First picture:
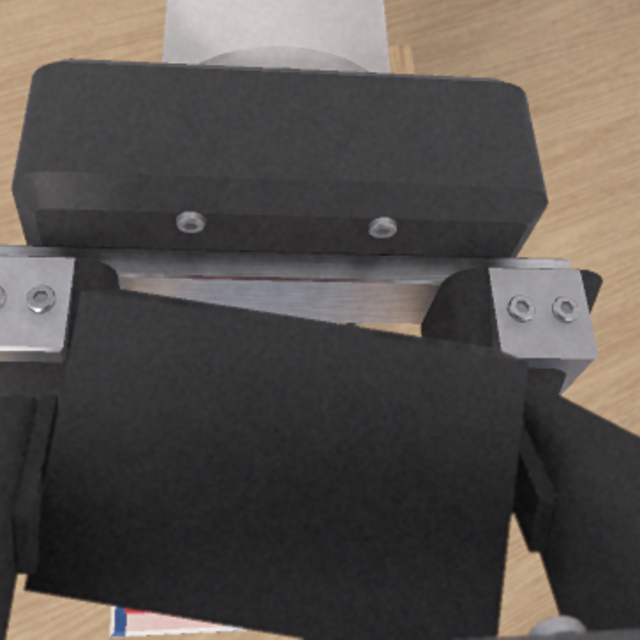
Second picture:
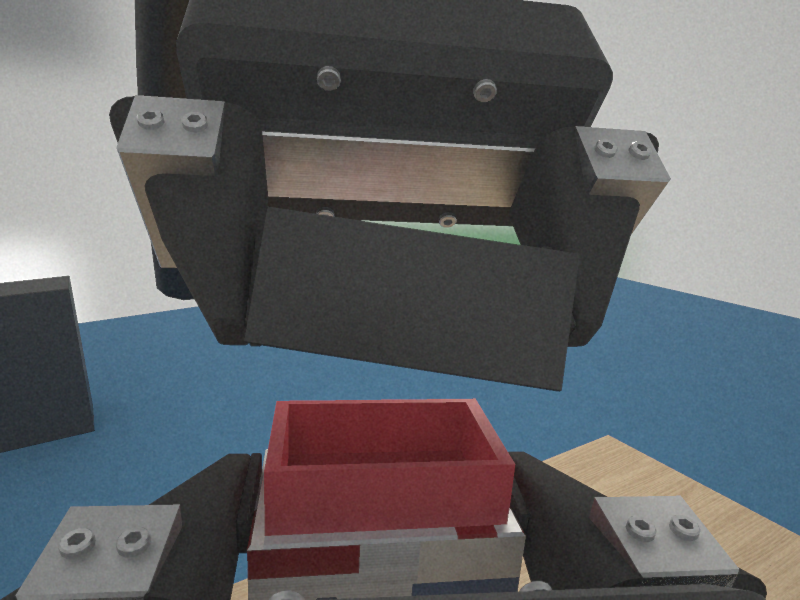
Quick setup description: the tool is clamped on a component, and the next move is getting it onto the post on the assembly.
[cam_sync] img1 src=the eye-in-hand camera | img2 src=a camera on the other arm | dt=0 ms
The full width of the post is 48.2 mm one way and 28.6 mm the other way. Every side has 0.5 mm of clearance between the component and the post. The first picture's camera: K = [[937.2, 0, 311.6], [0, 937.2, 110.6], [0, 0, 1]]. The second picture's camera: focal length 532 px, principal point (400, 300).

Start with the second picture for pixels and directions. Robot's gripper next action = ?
Swing the component's rear end 5° left and 20° to the near side, pivoting on its leading end. Twist it 10° counterclockwise, as seen from its rear end. Shift the component 3 mm left and 5 mm to the far side. Then slide it straight on.

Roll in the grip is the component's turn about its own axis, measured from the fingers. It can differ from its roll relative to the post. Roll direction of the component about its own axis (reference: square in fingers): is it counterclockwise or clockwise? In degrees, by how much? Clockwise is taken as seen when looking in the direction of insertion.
9° clockwise

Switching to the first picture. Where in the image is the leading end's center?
(288, 440)

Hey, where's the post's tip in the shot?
(289, 499)

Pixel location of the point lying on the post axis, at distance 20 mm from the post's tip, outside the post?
(304, 481)

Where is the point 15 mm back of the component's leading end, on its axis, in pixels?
(283, 460)

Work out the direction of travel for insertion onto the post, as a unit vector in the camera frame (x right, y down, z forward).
[-0.12, 0.48, 0.87]

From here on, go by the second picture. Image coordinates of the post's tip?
(385, 429)

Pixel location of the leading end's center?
(402, 362)

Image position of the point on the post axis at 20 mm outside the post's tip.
(390, 342)

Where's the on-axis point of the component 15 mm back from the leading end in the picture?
(413, 287)

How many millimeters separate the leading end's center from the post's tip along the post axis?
18 mm

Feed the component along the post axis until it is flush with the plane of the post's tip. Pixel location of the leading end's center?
(397, 443)

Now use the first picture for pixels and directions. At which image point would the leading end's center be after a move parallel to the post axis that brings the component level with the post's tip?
(277, 460)
